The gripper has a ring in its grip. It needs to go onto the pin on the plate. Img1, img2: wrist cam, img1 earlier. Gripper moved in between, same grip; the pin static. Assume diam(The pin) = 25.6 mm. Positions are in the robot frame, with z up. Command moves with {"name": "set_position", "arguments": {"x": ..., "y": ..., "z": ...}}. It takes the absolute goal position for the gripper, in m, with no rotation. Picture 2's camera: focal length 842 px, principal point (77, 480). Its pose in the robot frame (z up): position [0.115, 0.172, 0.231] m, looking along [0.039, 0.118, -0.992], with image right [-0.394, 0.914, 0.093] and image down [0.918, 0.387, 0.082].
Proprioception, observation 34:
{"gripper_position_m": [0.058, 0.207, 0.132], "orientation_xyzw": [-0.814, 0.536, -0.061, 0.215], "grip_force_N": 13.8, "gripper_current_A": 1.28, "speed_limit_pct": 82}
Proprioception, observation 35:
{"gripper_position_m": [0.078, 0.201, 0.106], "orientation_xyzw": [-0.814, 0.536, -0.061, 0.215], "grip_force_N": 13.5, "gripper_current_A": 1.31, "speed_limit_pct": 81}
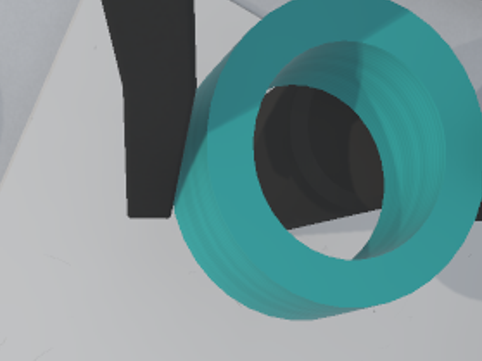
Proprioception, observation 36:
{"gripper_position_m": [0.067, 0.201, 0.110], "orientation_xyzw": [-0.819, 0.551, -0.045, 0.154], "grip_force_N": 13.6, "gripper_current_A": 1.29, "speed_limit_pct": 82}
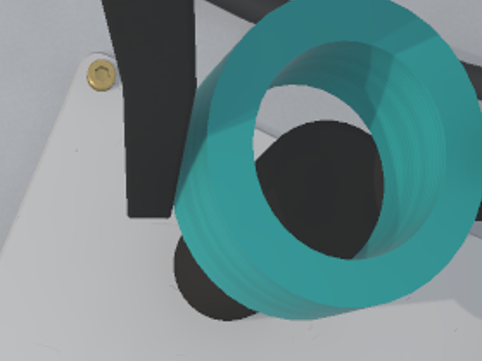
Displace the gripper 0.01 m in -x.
{"name": "set_position", "arguments": {"x": 0.057, "y": 0.201, "z": 0.110}}

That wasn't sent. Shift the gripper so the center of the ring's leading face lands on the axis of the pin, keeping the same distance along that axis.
{"name": "set_position", "arguments": {"x": 0.064, "y": 0.209, "z": 0.110}}

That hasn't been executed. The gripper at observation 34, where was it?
[0.058, 0.207, 0.132]
